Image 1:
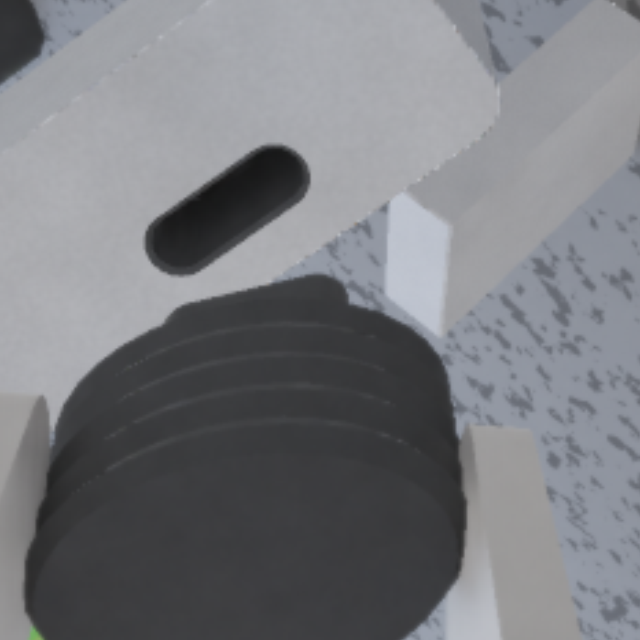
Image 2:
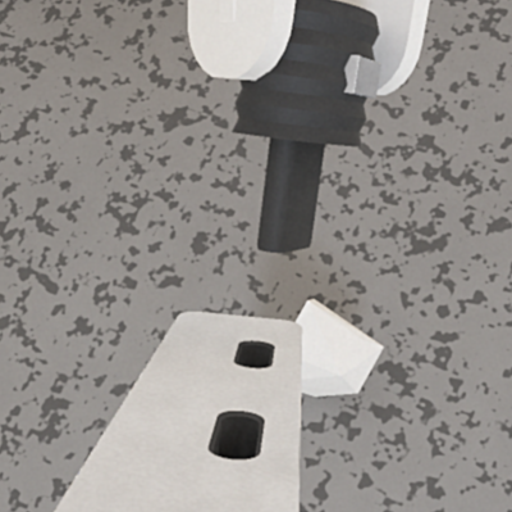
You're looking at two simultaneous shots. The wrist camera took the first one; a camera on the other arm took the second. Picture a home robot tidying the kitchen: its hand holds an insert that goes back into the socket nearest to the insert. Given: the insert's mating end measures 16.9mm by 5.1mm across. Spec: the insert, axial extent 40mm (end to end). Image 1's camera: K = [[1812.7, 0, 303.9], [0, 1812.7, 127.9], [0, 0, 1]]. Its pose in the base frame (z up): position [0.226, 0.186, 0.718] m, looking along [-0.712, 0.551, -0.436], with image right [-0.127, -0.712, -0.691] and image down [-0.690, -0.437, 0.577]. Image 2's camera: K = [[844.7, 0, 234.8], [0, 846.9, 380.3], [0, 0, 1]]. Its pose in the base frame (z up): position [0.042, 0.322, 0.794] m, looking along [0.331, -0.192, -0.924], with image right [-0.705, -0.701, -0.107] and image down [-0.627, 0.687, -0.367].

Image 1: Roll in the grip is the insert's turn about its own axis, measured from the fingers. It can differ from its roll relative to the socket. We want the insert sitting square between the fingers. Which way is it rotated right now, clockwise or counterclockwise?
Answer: Right now it's rotated counterclockwise, by 18°.
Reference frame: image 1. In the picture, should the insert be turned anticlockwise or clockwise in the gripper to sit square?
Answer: clockwise
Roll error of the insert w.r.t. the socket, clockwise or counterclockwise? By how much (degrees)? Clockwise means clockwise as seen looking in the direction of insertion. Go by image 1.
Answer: 23° clockwise
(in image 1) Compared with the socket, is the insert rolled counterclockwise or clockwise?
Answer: Clockwise
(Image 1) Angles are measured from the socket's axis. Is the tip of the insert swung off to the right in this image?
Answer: No.
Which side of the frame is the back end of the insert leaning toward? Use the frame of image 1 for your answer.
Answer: Right
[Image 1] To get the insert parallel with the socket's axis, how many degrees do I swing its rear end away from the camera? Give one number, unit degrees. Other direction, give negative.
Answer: -1
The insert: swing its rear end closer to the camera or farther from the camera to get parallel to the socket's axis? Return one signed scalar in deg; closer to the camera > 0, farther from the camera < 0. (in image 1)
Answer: +1
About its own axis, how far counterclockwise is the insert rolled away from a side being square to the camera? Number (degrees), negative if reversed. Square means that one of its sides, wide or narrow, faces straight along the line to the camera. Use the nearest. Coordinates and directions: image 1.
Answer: +17
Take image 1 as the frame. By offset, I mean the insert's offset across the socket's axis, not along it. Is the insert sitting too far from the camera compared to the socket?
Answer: Yes
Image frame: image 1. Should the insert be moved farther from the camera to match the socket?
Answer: No
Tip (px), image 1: (255,312)
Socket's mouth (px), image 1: (226,211)
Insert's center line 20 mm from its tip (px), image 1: (250,428)
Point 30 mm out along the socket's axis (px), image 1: (203,350)
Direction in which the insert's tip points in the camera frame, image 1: [-0.01, -0.36, 0.93]
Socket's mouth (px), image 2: (254,353)
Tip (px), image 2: (284,248)
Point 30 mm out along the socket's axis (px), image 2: (269,189)
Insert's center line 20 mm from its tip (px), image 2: (299,133)
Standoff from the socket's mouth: 1.97 cm
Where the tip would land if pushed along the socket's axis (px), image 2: (274,352)
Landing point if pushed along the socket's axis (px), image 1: (265,225)
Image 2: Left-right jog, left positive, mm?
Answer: 3.5 mm
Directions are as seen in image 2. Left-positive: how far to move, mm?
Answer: 3.5 mm
